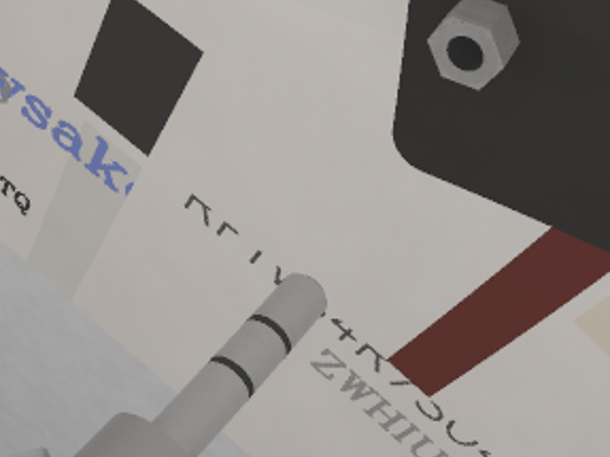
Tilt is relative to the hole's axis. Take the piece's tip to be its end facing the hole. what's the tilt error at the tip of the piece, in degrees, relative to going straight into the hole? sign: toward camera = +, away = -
+2°
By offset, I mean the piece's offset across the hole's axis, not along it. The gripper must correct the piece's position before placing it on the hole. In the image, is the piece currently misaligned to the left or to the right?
To the right
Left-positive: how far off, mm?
-2.1 mm
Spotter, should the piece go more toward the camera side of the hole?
No
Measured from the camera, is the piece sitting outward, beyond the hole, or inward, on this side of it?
Inward
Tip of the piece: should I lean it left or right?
Left.
